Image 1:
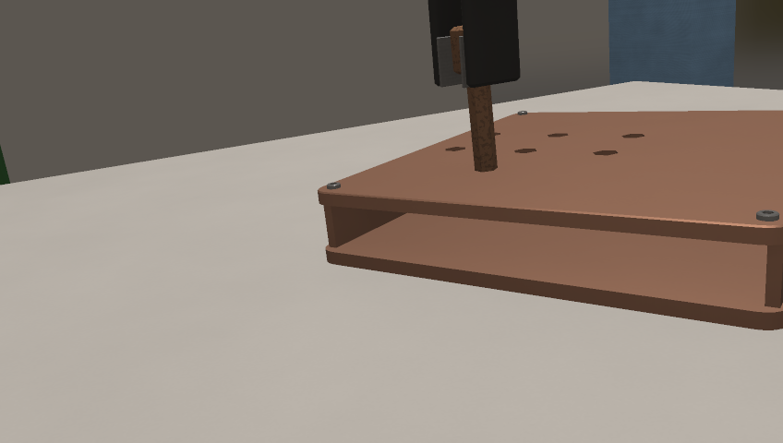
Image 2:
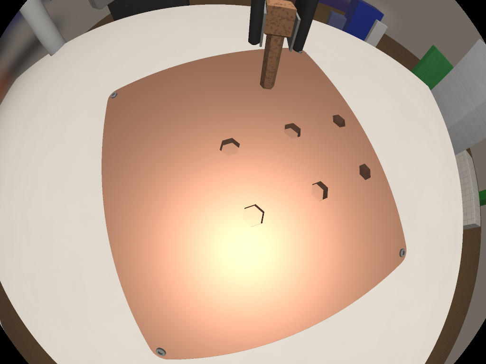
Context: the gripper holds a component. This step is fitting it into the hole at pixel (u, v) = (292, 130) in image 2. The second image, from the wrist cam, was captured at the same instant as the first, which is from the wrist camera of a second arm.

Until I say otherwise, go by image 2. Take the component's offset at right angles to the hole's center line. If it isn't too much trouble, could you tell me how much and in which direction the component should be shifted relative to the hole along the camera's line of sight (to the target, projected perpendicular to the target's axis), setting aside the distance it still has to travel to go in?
22.4 mm toward the camera
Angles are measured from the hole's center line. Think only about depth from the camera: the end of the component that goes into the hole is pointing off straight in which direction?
Toward the camera
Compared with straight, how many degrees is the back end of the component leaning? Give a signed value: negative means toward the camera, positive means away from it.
+2°
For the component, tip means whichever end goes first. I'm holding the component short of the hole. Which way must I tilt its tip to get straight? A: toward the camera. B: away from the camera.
B
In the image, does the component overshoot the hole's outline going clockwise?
Yes.
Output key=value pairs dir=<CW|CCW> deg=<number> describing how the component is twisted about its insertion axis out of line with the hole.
dir=CW deg=23
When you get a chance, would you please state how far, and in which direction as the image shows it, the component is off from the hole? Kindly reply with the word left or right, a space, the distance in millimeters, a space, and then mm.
left 17.8 mm
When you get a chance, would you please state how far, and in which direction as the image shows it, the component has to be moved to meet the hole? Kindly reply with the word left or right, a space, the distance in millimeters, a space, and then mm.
right 17.8 mm
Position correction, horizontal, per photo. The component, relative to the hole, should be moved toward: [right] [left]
Right
